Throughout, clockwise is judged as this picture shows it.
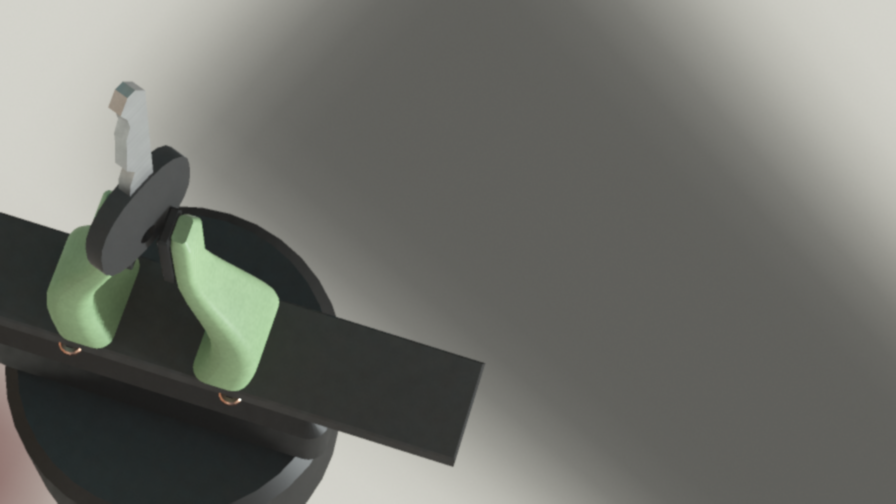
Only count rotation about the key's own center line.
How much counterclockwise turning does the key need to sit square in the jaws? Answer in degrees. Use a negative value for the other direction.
20

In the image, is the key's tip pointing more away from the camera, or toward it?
toward

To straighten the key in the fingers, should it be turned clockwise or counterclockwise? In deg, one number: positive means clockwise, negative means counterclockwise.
-20
